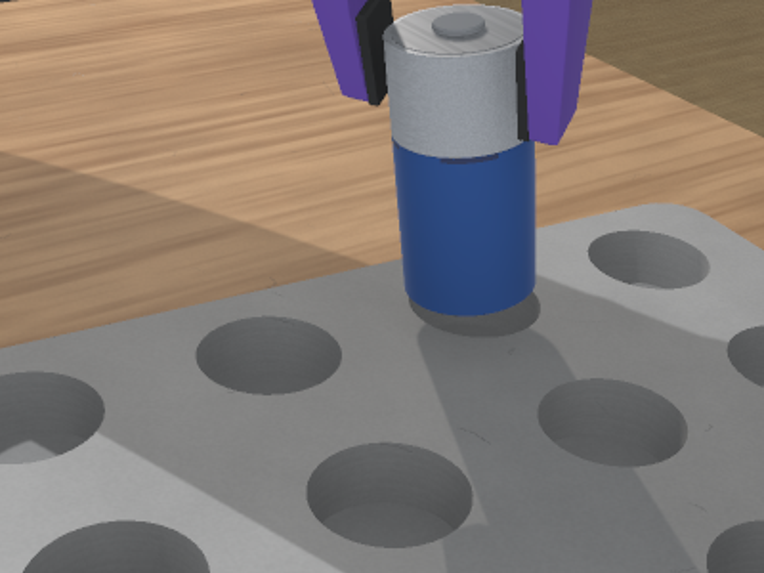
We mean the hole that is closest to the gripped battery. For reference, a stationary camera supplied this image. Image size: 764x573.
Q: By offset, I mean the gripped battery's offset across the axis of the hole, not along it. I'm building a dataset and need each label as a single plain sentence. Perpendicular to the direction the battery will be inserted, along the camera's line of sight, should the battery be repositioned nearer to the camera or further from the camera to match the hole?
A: It should be repositioned further from the camera.
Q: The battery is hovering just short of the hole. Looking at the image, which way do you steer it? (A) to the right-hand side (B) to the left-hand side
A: A
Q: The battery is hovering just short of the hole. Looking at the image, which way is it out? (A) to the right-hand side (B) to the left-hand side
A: B
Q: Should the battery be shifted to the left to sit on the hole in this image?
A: No
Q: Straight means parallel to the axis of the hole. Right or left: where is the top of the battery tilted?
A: left
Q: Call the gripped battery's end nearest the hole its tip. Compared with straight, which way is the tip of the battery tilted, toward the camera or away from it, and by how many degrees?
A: Away from the camera, 2°
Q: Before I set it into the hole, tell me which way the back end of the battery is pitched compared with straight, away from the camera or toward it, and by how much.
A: Toward the camera by 2°
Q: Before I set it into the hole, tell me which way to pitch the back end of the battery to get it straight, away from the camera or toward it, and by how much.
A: Away from the camera by 2°
